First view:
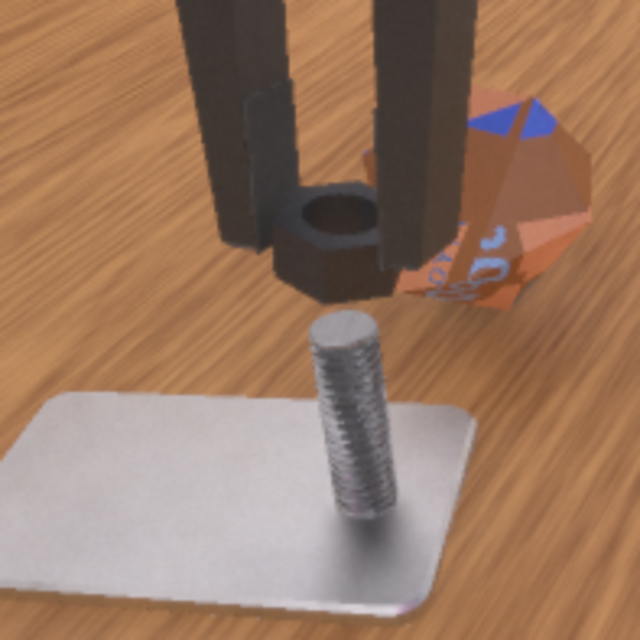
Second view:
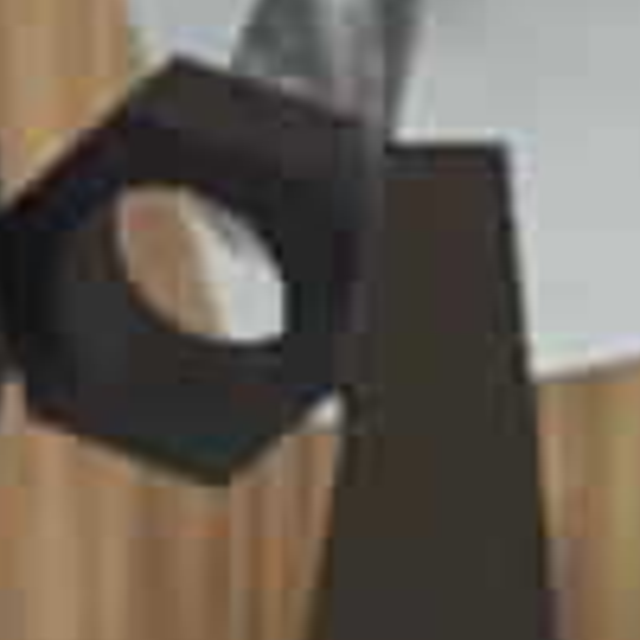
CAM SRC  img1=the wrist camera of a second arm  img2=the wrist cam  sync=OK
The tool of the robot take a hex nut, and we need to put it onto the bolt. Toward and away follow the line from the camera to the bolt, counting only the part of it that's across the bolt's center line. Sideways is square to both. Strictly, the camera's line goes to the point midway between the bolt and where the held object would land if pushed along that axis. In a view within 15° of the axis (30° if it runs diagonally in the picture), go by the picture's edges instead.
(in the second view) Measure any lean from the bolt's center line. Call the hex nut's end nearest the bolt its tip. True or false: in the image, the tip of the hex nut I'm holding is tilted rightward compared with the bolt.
True
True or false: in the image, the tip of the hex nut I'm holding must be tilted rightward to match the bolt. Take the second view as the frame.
False
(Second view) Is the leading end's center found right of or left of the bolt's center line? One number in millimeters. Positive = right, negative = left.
-1.7
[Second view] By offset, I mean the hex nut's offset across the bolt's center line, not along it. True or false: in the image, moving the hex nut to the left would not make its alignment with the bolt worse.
False
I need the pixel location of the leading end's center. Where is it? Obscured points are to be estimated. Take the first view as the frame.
x=341, y=269
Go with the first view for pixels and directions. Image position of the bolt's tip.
x=342, y=326
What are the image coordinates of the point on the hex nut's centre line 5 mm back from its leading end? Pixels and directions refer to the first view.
x=341, y=237
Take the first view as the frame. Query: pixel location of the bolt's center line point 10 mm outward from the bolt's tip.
x=333, y=262
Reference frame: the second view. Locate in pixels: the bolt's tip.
x=283, y=180
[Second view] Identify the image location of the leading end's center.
x=226, y=235
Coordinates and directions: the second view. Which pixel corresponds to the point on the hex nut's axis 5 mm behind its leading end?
x=192, y=273
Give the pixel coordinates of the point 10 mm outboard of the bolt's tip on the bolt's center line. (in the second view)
x=256, y=255
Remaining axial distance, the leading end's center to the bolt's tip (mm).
9.5 mm
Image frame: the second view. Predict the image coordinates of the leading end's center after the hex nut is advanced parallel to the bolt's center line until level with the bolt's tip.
x=253, y=165
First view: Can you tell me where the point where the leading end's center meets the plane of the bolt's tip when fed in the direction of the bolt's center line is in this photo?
x=349, y=331
